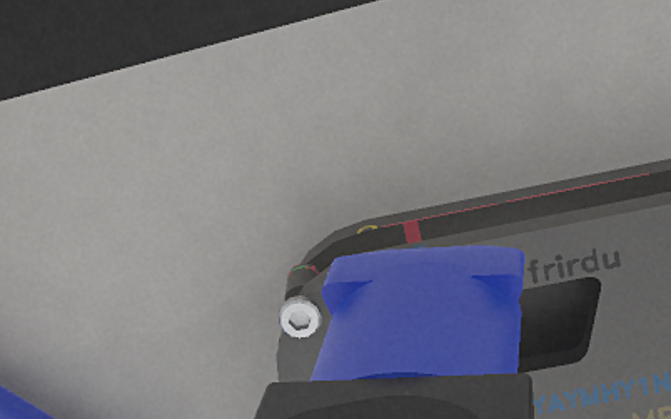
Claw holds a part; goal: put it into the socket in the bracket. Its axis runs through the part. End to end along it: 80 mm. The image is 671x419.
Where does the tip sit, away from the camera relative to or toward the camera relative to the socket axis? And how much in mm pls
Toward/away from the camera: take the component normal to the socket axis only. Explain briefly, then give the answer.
Tip at (435, 275), socket at (521, 331)
Gap along the axis ≈ 14.8 mm
Pushed straight in, it lands at (431, 234)
Its miss has a component of 110.7 px toward the camera
Scale that way ≈ 6.81 px/mm
Offset = 110.7 / 6.81 = 16.3 mm
So: Toward, 16.3 mm

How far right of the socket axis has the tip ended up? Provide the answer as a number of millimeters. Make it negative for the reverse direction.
-10.0

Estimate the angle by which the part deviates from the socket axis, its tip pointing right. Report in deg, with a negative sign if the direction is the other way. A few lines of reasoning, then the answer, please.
Tip at (435, 275)
30 mm back along its center line: (413, 378)
If it were straight, that would be at (444, 379)
The difference has a component of 30.3 px left
At about 9.33 px/mm, that's 30.3 / 9.33 = 3.2 mm
Its rear end leans asin(3.2 / 30) = 6° that way, so its tip points right
So: 6

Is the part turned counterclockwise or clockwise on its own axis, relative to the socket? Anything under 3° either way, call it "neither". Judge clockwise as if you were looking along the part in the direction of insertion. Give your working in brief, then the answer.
Across its tip, its midline runs from (380, 278) to (491, 272)
Matched to the socket, that would run from (381, 283) to (490, 266)
So it's rolled about 6° clockwise
So: Clockwise
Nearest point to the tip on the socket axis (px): (531, 378)
